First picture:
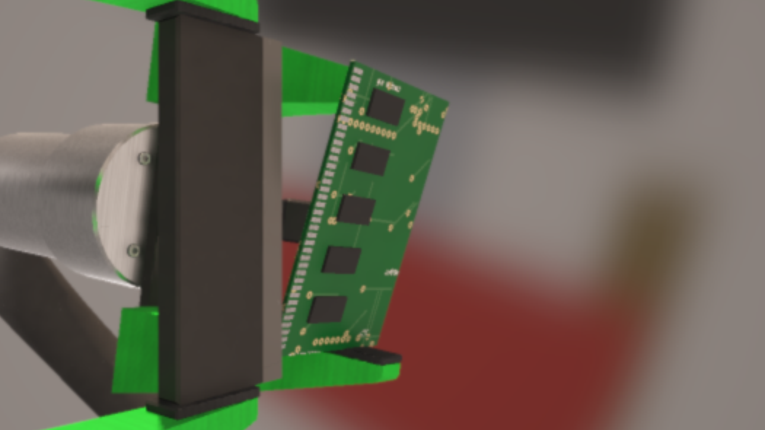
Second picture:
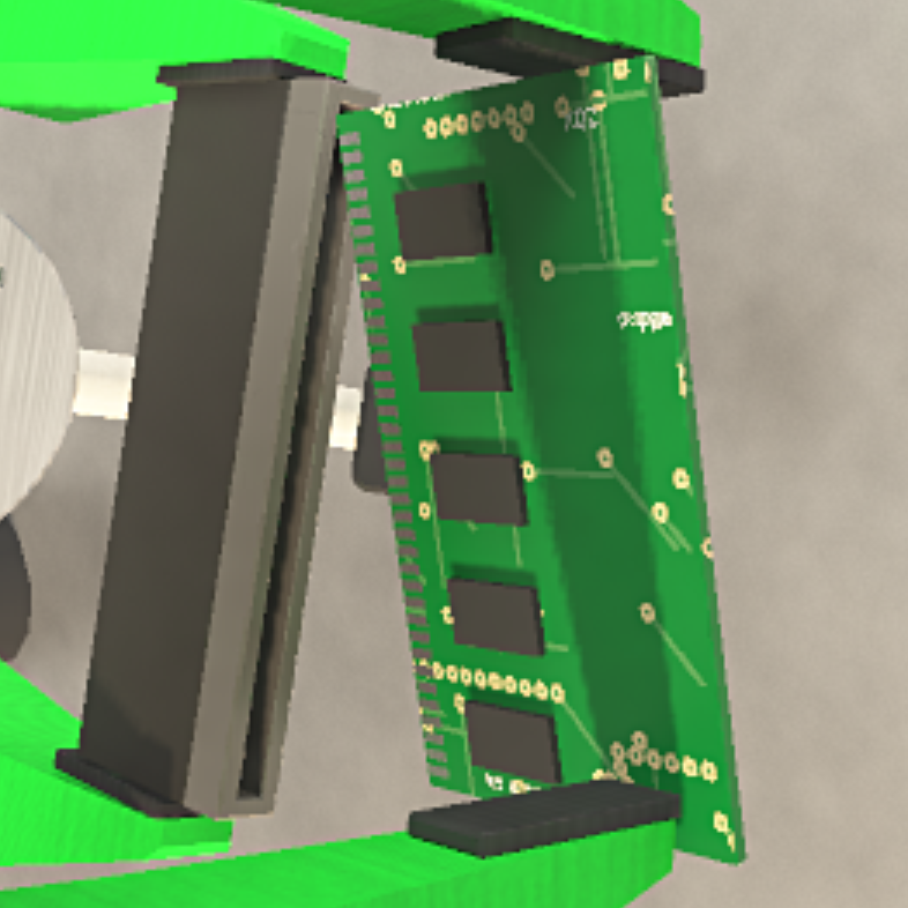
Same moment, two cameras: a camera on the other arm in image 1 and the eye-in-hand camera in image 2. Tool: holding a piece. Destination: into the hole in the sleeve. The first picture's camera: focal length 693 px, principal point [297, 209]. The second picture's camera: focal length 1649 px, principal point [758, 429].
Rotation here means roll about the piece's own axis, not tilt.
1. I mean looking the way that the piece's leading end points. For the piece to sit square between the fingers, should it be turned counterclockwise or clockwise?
clockwise
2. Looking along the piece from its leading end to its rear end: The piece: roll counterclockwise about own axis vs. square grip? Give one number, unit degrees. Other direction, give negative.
-12
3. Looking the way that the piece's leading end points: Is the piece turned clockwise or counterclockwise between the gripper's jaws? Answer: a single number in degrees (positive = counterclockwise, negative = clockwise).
12
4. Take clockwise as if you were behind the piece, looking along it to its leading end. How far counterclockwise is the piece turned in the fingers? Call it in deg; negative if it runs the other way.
12
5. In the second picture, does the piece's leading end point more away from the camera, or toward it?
away
